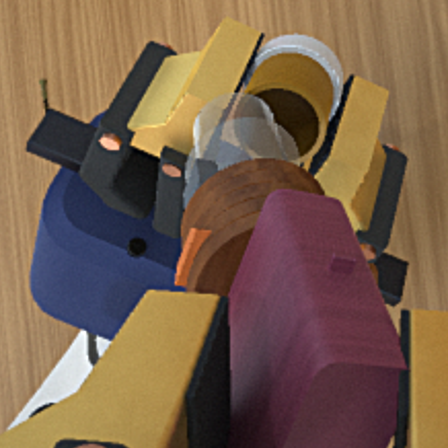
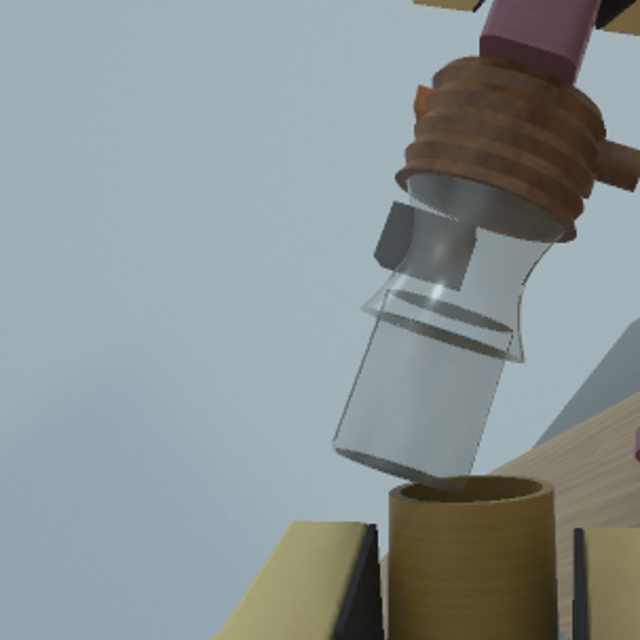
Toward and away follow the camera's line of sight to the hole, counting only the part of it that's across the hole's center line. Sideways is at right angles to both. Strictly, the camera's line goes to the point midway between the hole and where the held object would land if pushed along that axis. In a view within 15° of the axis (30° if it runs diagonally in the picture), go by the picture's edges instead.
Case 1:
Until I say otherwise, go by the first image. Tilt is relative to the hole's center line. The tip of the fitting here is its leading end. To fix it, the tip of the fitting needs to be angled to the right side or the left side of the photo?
It needs to be angled to the right side.

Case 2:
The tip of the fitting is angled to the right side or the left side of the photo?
It is angled to the left side.

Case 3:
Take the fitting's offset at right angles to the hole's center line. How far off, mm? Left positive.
8.2 mm

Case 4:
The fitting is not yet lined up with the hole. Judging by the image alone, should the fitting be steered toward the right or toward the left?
Toward the right
